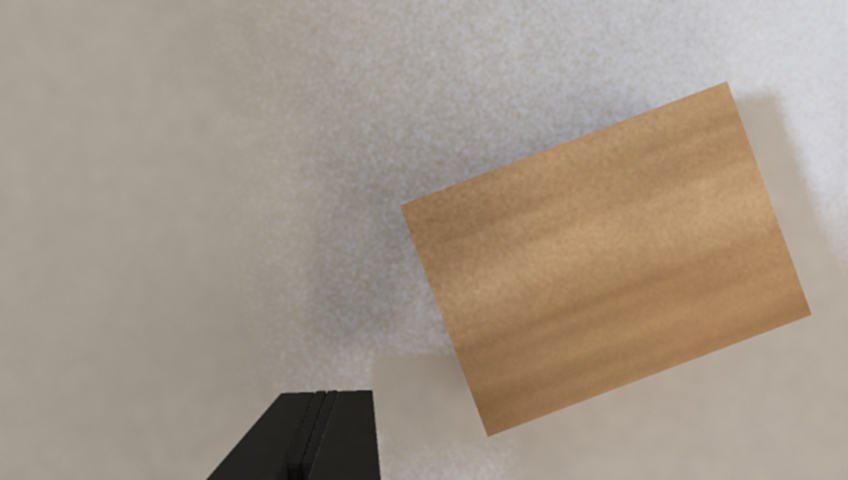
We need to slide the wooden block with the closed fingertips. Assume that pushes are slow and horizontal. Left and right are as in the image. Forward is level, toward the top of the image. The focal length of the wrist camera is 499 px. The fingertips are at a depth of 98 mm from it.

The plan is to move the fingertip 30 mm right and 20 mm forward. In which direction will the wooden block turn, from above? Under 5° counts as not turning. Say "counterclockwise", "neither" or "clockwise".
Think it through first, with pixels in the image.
The push goes from [330, 428] to [485, 327].
In the image, it goes mostly right.
The center of mass is at [583, 256]. Projected to the push's height, it's at [589, 257].
The push's line passes through the center of mass.
Pushing right, through the center of mass, slides it with almost no turn.
Answer: neither
